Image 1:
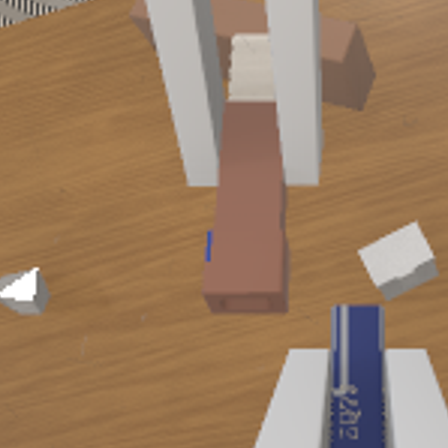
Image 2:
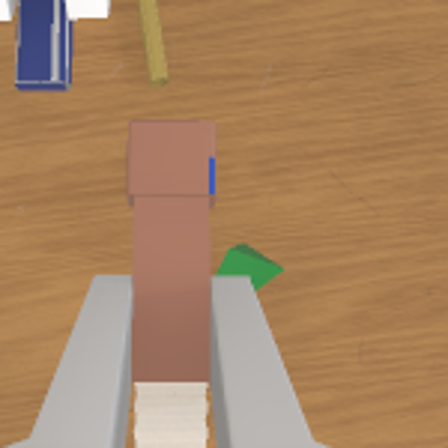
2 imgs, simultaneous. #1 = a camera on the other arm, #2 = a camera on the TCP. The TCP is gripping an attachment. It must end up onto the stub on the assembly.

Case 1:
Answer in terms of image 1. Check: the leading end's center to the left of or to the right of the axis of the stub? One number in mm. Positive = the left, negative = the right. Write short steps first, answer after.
Leading end at [245, 304], stub at [357, 310]
Gap along the axis ≈ 4.3 mm
Pushed straight on, it lands at [244, 329]
Its miss has a component of 112.7 px to the left
Scale that way ≈ 6.5 px/mm
Offset = 112.7 / 6.5 = 17.3 mm
Final answer: 17.3

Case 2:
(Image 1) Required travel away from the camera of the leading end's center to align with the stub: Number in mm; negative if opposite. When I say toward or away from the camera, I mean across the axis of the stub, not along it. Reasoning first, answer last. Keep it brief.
Image 1: leading end at [245, 304], stub at [357, 310]
Image 2: leading end at [171, 129], stub at [43, 86]
Let g be the gap along the axis, d the offset away from image 1's camera, and s the offset to the right in image 1
s ≈ -17.3 mm
In image 1 it looks 0.9 mm out along the axis: 0.92 g - 0.39 d - 0.03 s = 0.9
In image 2 it looks 5.5 mm out along the axis: 0.94 g + 0.32 d + 0.09 s = 5.5
Solving: g = 4.3 mm, d = 9.3 mm
Final answer: -9.3
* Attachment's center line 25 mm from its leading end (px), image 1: [254, 169]
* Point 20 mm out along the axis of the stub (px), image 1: [357, 194]
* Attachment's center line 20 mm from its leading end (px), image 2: [171, 262]
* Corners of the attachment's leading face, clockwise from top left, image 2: [127, 119], [216, 119], [213, 138], [130, 137]
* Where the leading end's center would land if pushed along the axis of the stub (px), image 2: [171, 101]

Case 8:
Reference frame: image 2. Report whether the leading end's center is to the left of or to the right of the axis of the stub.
Right
